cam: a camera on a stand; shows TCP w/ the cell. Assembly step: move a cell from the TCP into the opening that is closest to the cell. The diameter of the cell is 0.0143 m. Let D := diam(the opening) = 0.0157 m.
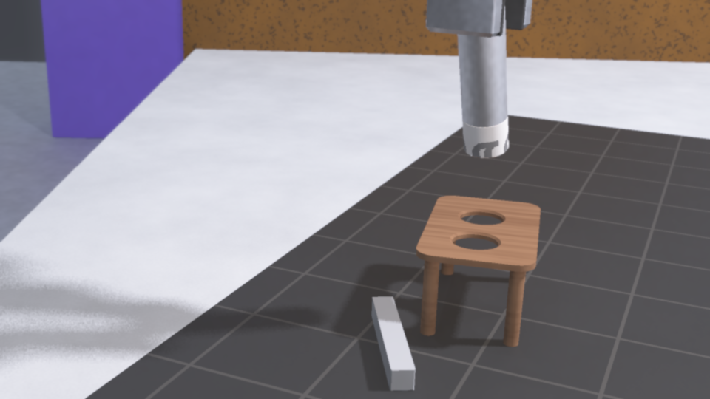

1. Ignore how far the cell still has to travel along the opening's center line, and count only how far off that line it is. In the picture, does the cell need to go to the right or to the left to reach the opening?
It needs to go to the left.
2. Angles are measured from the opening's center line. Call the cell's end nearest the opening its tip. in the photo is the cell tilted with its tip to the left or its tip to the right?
right
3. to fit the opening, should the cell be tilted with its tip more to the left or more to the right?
left
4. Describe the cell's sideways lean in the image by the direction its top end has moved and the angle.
Left, 6.0°
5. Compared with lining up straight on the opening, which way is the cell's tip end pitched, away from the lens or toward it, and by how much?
Away from the lens, 14.9°
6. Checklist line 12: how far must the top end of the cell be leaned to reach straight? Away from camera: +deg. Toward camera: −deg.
14.9°
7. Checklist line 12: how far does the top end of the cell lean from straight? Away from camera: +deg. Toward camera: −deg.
-14.9°
